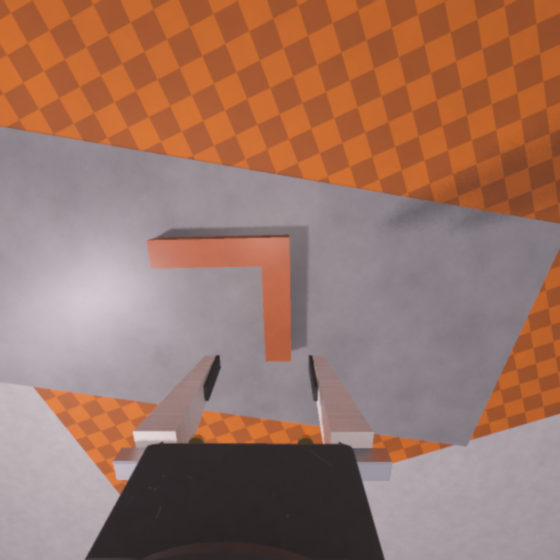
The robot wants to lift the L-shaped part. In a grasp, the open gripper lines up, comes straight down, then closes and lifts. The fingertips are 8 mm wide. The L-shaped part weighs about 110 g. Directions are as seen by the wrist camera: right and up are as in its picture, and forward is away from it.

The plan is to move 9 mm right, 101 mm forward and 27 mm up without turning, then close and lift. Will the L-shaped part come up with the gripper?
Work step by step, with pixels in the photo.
Open fingertips: (254, 299) and (306, 299)
Their height above the table: 30 mm
Way in: clear.
Between the pads: nothing. They close 11 mm short of it.
Answer: No
